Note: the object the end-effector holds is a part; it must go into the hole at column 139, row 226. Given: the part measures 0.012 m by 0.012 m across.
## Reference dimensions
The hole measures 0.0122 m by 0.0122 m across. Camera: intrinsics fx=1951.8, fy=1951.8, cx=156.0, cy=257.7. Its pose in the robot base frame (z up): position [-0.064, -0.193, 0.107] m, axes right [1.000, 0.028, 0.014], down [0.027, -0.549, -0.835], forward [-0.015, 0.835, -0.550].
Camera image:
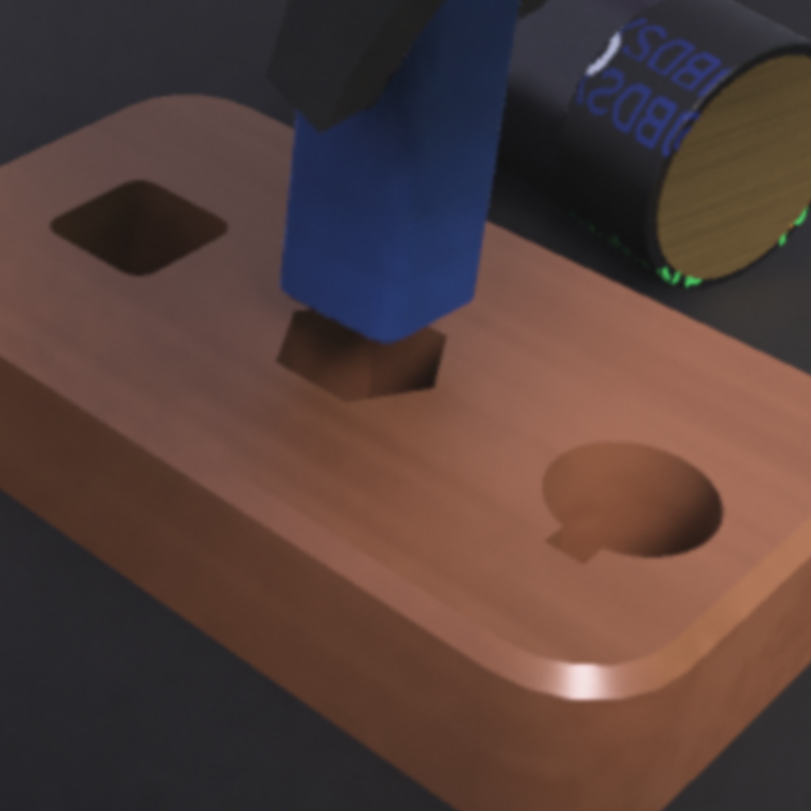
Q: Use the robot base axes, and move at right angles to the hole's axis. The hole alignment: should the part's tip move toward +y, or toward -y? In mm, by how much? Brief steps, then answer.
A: Move to the right ≈ -19.7 mm, along [1.00, -0.04, 0.00]
Move further from the camera ≈ 15.7 mm, along [0.04, 1.00, 0.00]
y: -19.7 × -0.04 + 15.7 × 1.0 = 16.5 mm
Final answer: 16.5 mm +y

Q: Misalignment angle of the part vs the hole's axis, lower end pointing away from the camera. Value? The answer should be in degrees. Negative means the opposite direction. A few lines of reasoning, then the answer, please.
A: Lower end at (375,298)
10 mm back along its center line: (390,184)
If it were straight, that would be at (385,189)
The difference has a component of 5.7 px further from the camera
At about 6.84 px/mm, that's 5.7 / 6.84 = 0.8 mm
Its upper end leans asin(0.8 / 10) = 5° that way, so its lower end points nearer to the camera
Final answer: -5

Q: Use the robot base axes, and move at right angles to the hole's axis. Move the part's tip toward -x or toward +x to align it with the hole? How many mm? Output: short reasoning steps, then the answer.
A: Move to the right ≈ -19.7 mm, along [1.00, -0.04, 0.00]
Move further from the camera ≈ 15.7 mm, along [0.04, 1.00, 0.00]
x: -19.7 × 1.0 + 15.7 × 0.04 = -19.1 mm
Final answer: 19.1 mm -x

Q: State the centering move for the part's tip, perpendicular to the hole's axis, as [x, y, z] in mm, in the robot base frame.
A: [-19.1, 16.5, 0.0]

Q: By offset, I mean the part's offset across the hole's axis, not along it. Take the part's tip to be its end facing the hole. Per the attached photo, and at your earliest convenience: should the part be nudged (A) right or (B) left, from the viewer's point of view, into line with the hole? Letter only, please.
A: B

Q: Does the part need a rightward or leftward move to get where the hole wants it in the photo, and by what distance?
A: Leftward, 19.7 mm

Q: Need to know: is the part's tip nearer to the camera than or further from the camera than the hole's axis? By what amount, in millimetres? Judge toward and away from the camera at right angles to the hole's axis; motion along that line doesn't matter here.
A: 15.7 mm nearer

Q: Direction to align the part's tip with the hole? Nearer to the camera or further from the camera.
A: Further

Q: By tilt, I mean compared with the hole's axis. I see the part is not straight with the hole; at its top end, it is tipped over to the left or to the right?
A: It is tipped to the right.

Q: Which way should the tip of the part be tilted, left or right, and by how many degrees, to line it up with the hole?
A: Right, 2 degrees

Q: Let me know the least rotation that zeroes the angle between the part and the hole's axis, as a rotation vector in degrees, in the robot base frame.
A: [5, -2, 0]

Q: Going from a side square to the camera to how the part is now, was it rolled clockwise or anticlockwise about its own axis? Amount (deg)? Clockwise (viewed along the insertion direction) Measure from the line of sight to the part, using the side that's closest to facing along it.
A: 36 degrees clockwise
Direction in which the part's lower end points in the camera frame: [-0.06, 0.88, 0.48]
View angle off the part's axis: 61 degrees

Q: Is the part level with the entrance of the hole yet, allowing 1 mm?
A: No
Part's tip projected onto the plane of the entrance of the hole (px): (371,343)
